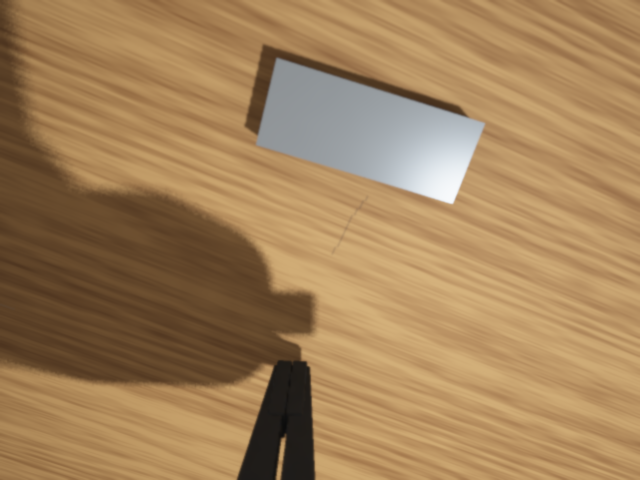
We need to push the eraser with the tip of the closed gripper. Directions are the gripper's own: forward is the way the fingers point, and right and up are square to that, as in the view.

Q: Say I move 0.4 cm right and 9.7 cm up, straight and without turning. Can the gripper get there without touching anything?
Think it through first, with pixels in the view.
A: Path of the gripper's tip: [292, 371] to [308, 62]
Height above the table: 0.7 cm to 0.7 cm
After 6.7 cm, a finger hits the eraser at [320, 163].
Answer: No.
